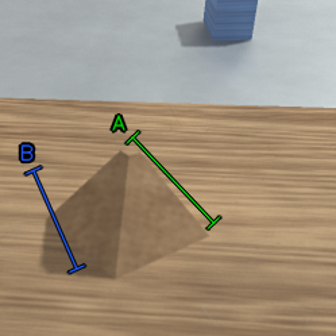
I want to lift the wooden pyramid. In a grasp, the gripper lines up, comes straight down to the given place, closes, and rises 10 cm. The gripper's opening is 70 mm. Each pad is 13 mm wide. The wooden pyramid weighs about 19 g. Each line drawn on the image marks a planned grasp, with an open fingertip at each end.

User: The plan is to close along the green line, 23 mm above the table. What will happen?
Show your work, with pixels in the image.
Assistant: Open fingertips: (132, 137) and (213, 222)
Way in: clear.
The fingers overlap it by 4 mm from their tips.
They meet a corner or a slope.
That's too steep for friction to hold.
Answer: It slips out as the fingers close.
